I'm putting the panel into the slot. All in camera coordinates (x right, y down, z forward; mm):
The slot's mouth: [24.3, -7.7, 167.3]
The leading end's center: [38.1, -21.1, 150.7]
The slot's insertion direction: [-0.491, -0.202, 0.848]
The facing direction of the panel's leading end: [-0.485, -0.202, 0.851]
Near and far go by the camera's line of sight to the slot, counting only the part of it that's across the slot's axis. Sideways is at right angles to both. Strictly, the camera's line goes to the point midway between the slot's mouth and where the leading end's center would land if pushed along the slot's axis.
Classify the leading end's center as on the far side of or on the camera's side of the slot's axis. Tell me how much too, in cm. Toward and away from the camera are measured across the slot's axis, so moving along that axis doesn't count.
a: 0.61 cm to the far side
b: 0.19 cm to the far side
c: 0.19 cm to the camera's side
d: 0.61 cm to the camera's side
b

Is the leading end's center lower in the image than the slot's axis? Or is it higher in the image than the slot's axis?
Higher

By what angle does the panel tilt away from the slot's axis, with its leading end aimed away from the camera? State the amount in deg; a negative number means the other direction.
0.4
